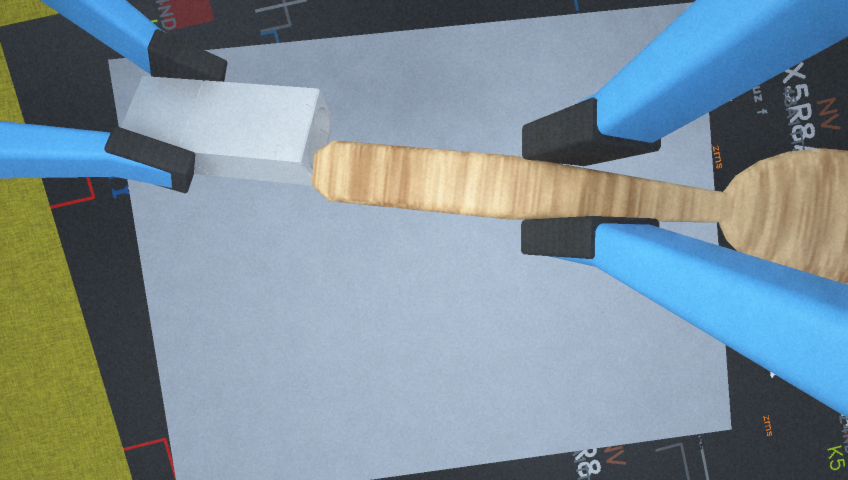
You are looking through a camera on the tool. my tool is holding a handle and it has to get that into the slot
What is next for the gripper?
Twist the handle 18° clockwise, as seen from its rear end. Move the handle 7.9 mm up in the image and 26.8 mm away from the camera. Then guide it straight in.

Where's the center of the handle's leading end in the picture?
[315, 169]

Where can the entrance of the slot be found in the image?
[319, 139]

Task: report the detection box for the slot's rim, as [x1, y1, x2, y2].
[307, 106, 329, 170]

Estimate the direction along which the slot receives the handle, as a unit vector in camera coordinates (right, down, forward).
[-0.99, -0.11, 0.10]

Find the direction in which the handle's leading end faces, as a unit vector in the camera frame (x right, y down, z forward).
[-0.99, -0.11, 0.10]

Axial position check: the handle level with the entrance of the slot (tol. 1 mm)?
No

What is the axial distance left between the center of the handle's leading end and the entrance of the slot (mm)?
10.7 mm

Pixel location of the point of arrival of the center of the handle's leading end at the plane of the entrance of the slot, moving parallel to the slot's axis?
[272, 165]
